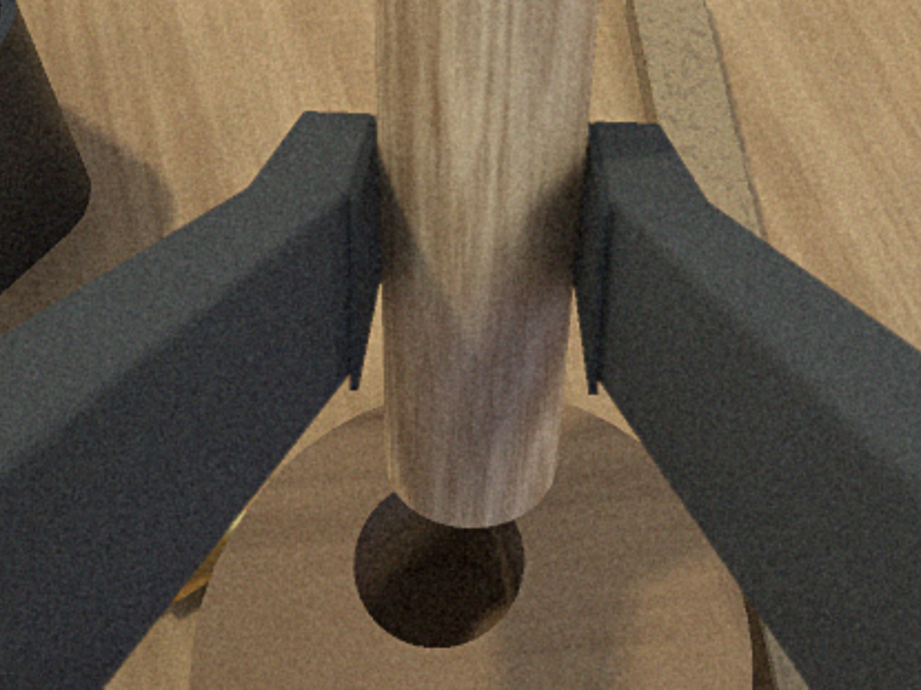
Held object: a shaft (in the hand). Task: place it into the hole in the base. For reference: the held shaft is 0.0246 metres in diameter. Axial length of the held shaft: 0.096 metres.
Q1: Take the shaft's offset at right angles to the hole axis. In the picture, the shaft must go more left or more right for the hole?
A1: More left
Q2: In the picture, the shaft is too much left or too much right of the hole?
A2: Too much right
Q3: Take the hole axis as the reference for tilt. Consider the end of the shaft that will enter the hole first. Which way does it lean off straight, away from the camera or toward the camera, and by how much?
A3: Toward the camera, 19°
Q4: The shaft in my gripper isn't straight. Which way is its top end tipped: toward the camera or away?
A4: Away from the camera.
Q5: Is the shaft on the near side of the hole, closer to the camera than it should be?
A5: No
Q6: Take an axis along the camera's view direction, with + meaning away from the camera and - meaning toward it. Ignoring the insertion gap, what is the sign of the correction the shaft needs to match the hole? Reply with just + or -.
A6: -
